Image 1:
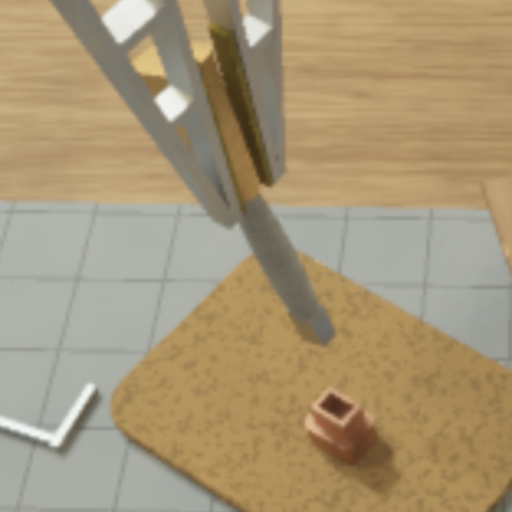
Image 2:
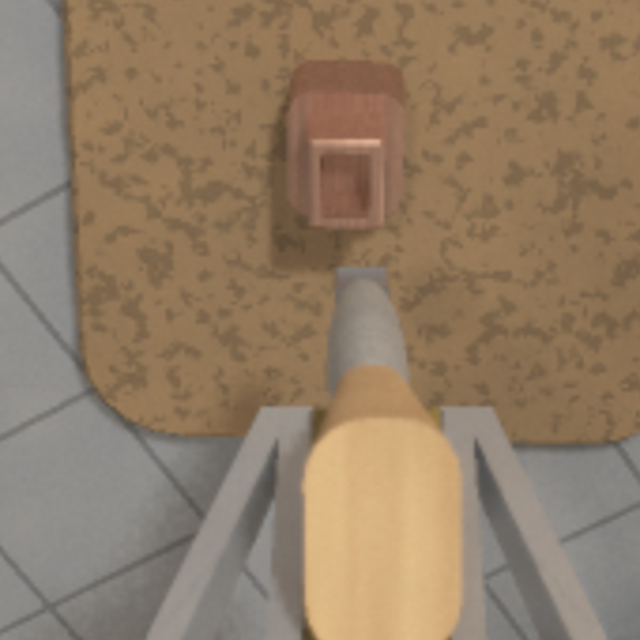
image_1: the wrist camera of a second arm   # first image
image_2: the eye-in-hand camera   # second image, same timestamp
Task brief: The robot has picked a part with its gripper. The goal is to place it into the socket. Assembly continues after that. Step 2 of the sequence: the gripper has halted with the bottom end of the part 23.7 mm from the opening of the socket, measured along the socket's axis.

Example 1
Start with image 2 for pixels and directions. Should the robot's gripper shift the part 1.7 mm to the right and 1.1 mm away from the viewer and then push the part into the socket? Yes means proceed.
No. That move goes the wrong way. Tilt the part's tail end 19 deg away from the viewer, pivoting on its leading end. Shift the part 1.7 mm to the left and 1.1 mm away from the viewer. Then slide it straight in.
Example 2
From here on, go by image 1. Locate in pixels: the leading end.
(320, 337)
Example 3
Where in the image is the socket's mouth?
(335, 406)
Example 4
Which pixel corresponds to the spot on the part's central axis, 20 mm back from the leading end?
(281, 264)
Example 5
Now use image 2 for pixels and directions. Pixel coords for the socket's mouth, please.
(345, 186)
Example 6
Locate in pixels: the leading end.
(361, 304)
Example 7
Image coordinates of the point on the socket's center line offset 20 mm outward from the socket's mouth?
(342, 292)
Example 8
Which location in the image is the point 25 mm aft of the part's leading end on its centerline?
(367, 375)
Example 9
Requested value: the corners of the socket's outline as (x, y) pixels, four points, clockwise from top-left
(320, 152), (371, 154), (369, 219), (319, 218)
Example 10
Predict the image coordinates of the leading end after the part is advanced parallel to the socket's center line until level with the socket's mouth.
(362, 176)
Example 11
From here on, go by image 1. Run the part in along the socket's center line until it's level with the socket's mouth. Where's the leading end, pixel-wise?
(336, 399)
